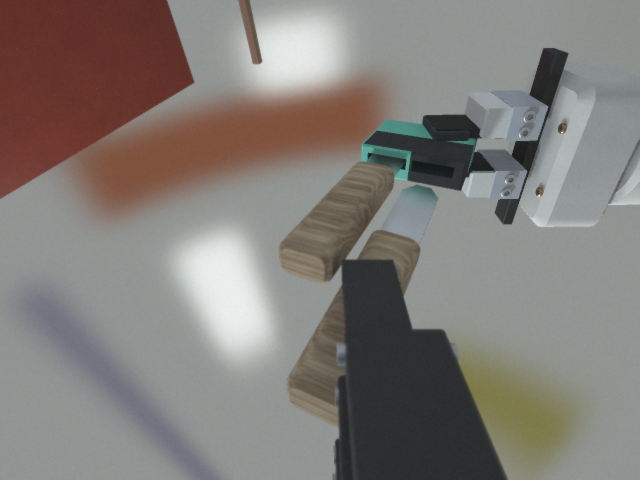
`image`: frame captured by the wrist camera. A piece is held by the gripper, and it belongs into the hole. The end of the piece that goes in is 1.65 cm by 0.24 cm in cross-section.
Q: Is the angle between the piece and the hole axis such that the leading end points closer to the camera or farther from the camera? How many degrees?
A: Closer, 4 degrees

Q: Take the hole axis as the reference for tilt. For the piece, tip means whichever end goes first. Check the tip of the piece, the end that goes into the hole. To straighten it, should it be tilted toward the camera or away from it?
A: Away from it

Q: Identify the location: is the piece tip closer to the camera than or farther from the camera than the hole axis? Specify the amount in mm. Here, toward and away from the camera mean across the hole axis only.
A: Farther, 7 mm

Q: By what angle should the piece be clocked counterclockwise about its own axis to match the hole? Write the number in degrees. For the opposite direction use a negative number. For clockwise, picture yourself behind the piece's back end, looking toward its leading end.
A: 4

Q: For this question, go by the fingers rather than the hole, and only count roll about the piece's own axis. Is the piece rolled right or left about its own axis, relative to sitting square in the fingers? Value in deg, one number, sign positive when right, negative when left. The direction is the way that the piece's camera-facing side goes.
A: 4

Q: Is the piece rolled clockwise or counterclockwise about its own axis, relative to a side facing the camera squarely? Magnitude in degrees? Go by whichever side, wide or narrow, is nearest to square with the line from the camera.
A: Counterclockwise, 11 degrees
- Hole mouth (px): (432, 169)
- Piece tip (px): (423, 187)
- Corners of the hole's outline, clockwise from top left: (412, 160), (454, 167), (452, 178), (410, 171)
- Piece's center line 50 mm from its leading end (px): (393, 250)
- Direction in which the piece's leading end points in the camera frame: [0.42, -0.58, 0.70]
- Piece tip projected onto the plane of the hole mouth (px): (427, 181)
